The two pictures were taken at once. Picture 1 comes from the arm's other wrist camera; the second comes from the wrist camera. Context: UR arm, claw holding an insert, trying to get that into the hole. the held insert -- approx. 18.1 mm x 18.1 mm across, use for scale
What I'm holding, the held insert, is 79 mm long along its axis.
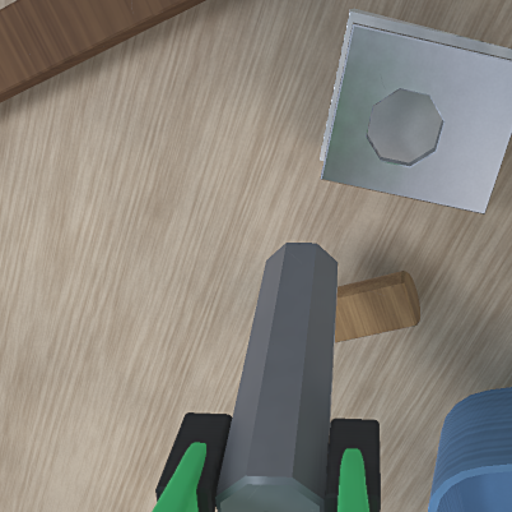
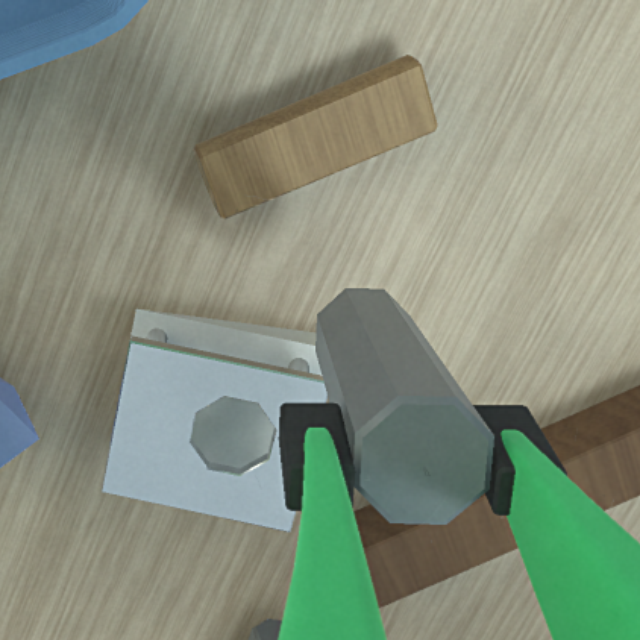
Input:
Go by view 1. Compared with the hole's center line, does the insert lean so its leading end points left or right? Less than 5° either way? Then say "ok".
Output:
ok

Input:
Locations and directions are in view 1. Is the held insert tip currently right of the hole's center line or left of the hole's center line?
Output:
left

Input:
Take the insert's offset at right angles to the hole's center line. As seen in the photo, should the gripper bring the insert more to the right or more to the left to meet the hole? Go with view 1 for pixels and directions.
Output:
It should bring it more to the right.

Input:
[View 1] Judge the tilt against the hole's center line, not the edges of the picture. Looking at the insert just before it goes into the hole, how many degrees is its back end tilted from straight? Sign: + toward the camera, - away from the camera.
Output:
-6.3°

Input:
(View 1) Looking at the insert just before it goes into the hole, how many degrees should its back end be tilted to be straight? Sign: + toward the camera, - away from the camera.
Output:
+6.3°

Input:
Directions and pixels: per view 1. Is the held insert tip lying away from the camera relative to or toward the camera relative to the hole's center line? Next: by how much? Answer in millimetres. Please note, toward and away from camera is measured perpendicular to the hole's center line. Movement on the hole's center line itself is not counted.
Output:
30.5 mm away

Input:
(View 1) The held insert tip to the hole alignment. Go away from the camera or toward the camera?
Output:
toward

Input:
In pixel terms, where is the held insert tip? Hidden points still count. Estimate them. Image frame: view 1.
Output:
[302, 272]

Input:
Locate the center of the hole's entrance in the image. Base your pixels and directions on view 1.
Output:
[405, 129]

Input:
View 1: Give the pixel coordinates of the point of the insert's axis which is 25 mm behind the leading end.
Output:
[295, 329]

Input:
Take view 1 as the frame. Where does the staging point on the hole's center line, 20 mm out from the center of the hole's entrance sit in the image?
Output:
[411, 150]

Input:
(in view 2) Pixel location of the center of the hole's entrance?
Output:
[232, 436]

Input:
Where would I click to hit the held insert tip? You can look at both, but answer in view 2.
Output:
[361, 332]

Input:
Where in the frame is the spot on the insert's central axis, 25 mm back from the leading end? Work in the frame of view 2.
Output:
[376, 363]

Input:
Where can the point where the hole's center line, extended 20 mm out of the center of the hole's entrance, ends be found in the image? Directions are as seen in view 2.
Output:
[230, 475]

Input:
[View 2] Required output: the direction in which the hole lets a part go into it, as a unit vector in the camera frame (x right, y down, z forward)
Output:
[0.12, -0.39, 0.91]

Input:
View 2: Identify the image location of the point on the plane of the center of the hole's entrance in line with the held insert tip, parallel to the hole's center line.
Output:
[354, 304]

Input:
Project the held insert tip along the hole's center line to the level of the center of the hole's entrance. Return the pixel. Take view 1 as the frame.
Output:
[305, 244]

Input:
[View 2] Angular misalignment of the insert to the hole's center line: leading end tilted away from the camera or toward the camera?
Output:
away

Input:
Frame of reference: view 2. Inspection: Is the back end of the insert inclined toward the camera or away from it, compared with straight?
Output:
The back end is inclined 6.2° toward the camera.
